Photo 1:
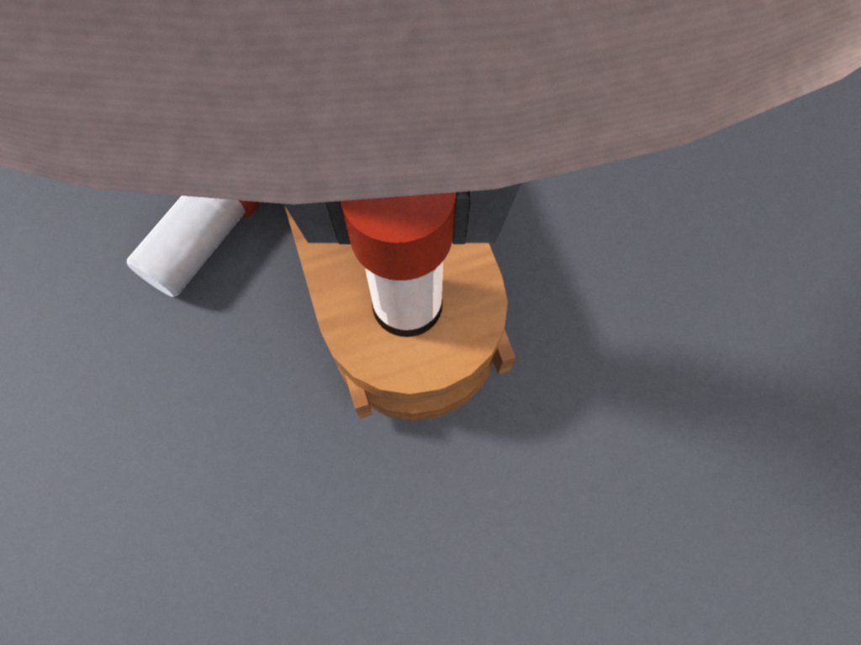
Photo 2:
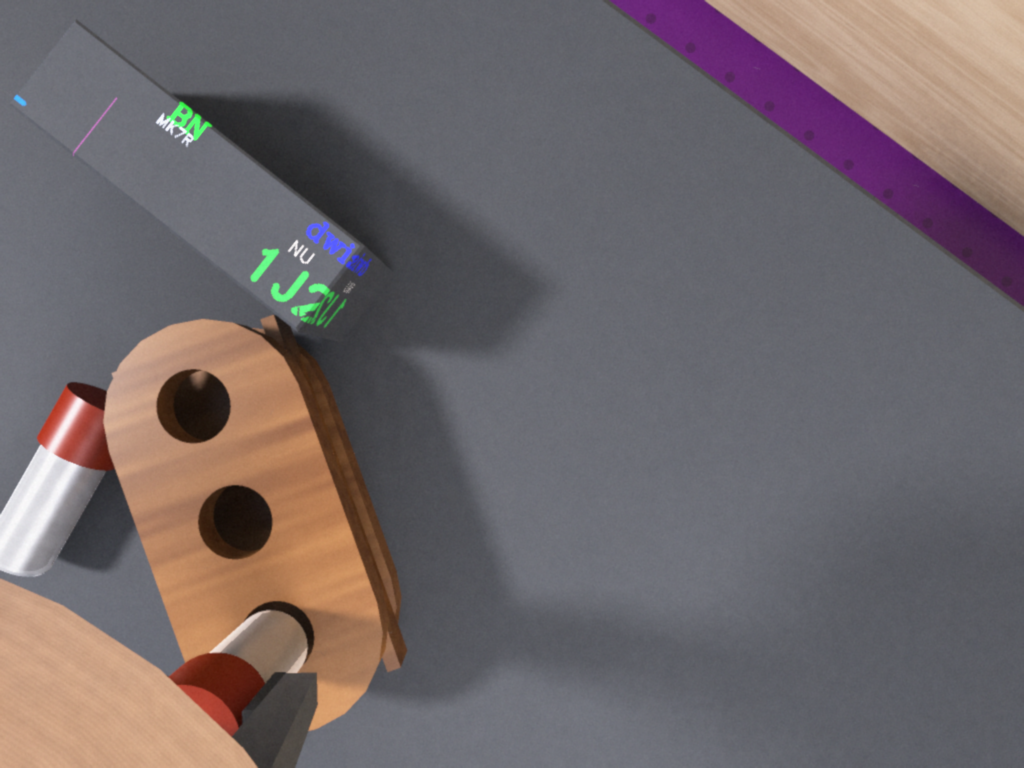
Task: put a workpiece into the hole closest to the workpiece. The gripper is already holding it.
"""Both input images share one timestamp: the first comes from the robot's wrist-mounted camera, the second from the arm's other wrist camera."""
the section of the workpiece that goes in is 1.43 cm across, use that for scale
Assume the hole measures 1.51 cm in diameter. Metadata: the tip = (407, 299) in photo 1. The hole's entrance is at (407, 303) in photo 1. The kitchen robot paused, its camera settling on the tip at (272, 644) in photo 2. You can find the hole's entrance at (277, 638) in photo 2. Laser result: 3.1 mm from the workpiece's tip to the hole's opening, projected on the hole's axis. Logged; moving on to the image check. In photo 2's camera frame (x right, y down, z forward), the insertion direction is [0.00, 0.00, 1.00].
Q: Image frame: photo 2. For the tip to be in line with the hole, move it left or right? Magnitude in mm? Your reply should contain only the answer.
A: 0.1 mm left
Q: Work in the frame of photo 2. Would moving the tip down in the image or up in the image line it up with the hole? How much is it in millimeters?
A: 0.3 mm up
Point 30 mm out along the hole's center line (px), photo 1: (401, 236)
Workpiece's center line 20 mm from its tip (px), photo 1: (403, 256)
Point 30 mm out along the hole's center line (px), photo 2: (219, 700)
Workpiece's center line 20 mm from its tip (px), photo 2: (235, 685)
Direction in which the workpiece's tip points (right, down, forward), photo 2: [0.00, 0.00, 1.00]
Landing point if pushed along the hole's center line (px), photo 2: (277, 639)
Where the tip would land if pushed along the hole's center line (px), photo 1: (407, 305)
